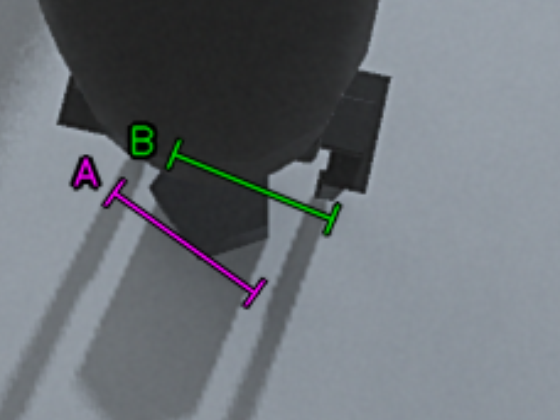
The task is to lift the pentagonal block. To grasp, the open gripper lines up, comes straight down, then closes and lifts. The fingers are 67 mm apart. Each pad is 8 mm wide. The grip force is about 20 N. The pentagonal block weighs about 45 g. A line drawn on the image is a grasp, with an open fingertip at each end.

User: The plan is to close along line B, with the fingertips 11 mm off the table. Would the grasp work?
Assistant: Yes.
